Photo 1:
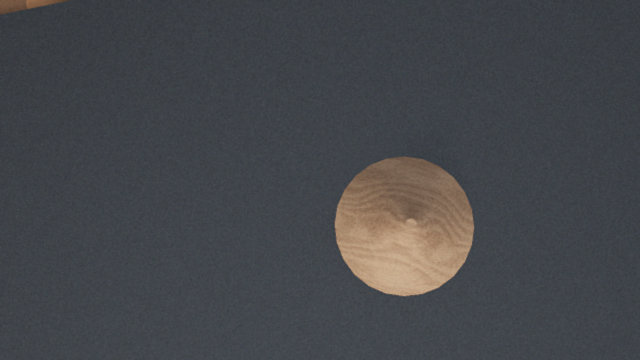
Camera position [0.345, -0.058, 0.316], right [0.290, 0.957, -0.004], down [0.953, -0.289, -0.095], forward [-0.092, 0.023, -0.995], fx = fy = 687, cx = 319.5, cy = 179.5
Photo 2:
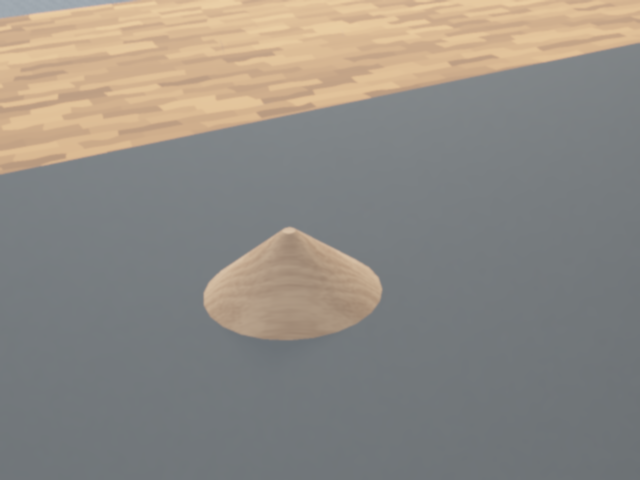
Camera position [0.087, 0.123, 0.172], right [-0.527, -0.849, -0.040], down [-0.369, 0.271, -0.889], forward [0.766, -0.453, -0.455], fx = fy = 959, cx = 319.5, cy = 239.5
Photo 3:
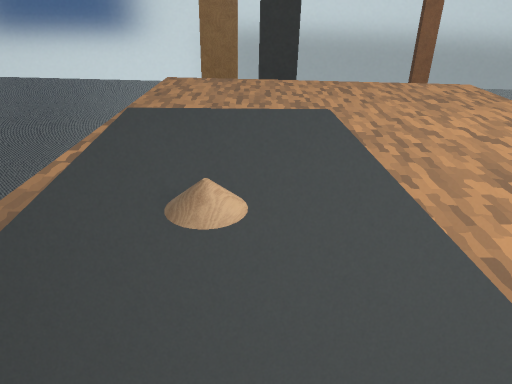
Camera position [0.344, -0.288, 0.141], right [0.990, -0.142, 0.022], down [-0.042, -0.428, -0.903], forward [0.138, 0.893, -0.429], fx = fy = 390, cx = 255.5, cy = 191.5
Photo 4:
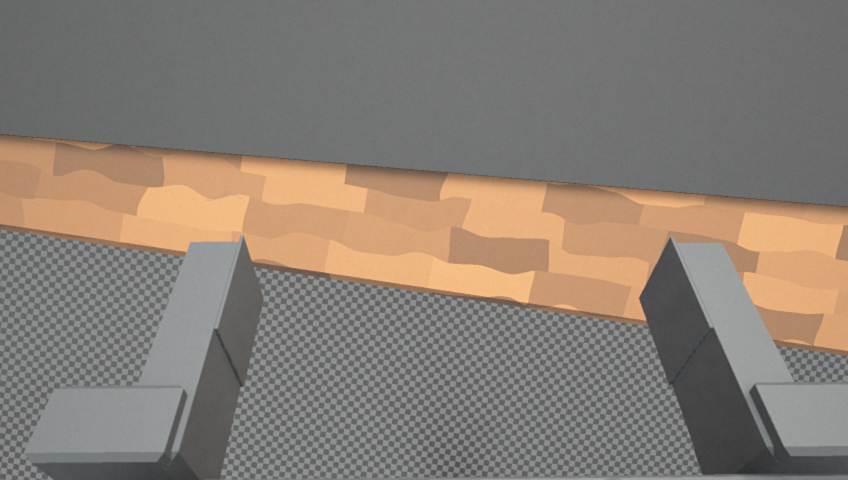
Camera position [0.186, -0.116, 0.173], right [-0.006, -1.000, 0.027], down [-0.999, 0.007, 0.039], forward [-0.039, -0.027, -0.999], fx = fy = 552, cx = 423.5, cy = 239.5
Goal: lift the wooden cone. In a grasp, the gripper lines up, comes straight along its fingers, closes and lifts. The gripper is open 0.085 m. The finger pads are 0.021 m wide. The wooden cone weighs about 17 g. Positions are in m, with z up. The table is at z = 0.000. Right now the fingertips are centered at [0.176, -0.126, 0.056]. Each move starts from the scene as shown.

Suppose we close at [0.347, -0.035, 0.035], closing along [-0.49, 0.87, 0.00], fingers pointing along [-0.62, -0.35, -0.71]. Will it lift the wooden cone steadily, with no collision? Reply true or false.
false

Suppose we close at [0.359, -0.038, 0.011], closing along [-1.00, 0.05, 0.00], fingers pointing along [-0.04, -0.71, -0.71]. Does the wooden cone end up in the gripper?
No
